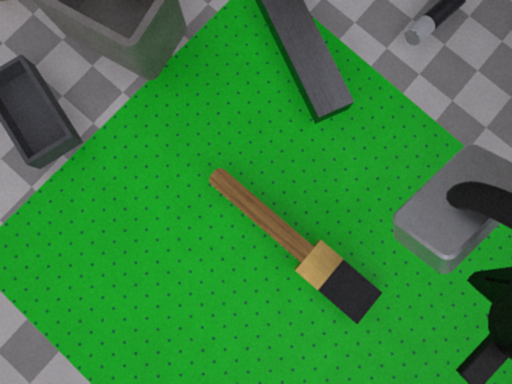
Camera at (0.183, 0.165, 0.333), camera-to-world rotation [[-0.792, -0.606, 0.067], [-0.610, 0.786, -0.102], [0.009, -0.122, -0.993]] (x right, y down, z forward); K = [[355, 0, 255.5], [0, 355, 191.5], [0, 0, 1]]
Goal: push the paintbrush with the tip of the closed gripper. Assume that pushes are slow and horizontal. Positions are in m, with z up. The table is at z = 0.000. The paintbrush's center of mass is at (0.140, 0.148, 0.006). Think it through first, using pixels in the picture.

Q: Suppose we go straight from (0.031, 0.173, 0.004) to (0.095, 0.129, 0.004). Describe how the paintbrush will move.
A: Center of mass: (301, 249)
Path: (382, 348) to (353, 262)
Looking along the push, its line passes 0.042 m right of the center of mass.
Pushing on the right turns it counterclockwise.
Answer: It slides, and turns counterclockwise by about 10° (seen from above).
